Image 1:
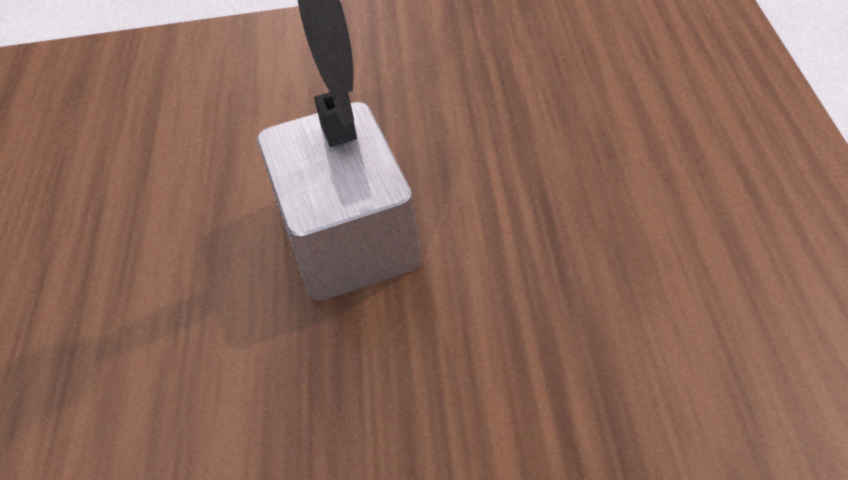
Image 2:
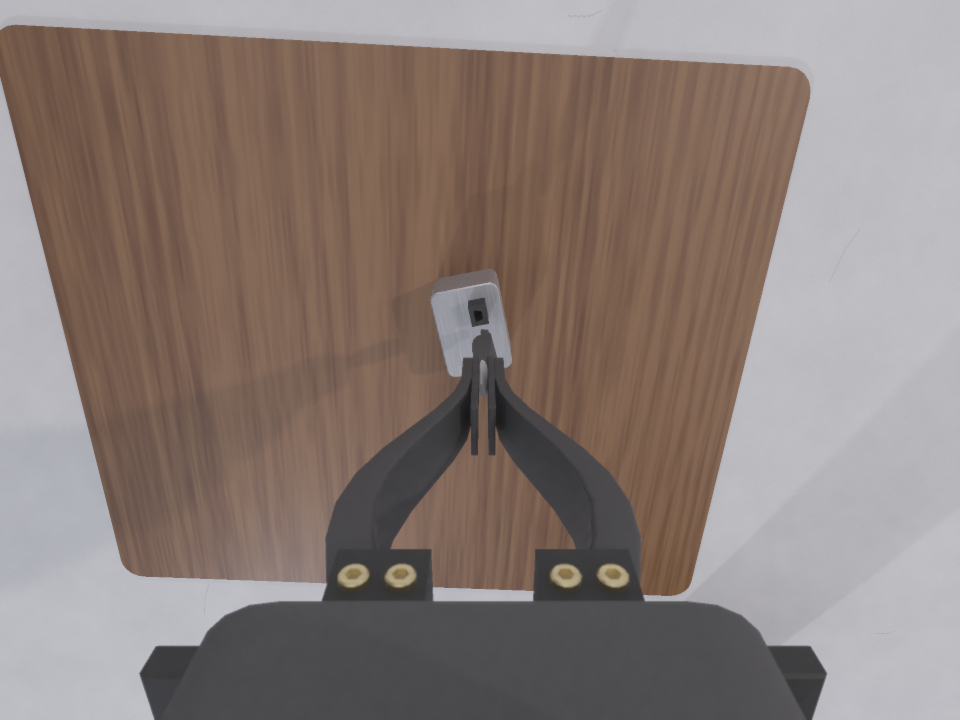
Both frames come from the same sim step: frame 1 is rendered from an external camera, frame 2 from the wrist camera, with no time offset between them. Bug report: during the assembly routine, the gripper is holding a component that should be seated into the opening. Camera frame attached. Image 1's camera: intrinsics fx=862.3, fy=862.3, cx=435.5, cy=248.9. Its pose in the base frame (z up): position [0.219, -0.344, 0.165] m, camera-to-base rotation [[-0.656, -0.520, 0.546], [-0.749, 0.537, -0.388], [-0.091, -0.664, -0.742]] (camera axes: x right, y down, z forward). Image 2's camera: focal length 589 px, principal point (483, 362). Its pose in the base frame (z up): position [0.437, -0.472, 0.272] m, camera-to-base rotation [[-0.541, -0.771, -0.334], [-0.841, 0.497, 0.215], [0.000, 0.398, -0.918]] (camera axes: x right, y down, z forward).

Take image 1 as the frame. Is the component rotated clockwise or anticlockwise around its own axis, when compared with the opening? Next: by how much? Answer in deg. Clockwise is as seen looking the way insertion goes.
anticlockwise, 3°
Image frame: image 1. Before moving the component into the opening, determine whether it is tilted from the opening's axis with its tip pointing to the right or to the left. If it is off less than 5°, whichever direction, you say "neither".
neither
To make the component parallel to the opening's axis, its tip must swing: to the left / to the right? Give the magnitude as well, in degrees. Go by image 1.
left, 1°
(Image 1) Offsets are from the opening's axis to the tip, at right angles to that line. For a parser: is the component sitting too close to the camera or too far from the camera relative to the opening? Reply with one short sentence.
It is too close to the camera.
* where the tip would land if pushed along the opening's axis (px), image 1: (346, 120)
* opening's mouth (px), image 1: (332, 102)
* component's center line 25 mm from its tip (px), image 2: (484, 352)
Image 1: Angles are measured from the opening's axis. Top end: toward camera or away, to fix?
toward
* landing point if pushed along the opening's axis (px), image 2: (485, 333)
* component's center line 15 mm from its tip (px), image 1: (334, 65)
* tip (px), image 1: (346, 119)
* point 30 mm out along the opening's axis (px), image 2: (477, 341)
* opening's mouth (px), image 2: (478, 315)
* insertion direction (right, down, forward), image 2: [0.00, -0.40, 0.92]
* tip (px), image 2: (485, 333)
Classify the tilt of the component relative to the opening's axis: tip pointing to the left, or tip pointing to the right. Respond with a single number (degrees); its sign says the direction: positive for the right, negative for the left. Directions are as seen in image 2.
1
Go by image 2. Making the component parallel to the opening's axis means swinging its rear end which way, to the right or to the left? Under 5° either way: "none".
none
